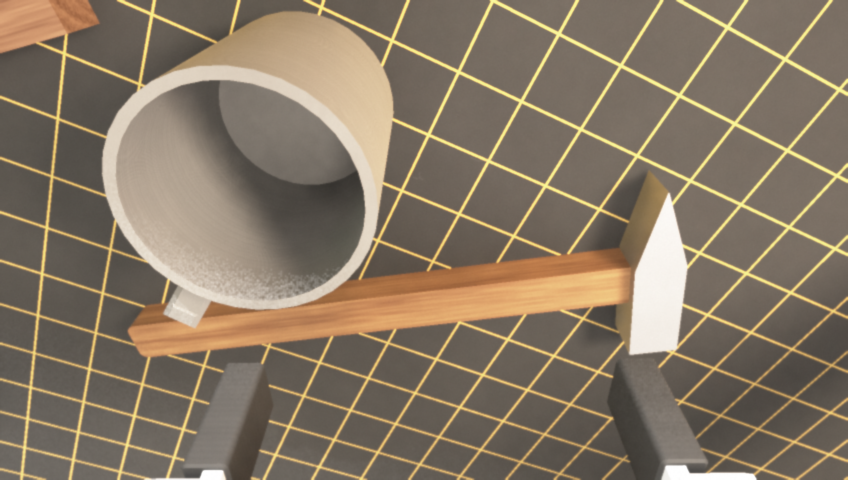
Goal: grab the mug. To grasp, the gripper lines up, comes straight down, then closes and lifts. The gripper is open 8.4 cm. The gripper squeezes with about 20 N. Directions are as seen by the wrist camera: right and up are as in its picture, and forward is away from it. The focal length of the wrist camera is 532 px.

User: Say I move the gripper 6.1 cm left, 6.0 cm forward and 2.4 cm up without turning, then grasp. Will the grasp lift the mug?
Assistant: Yes
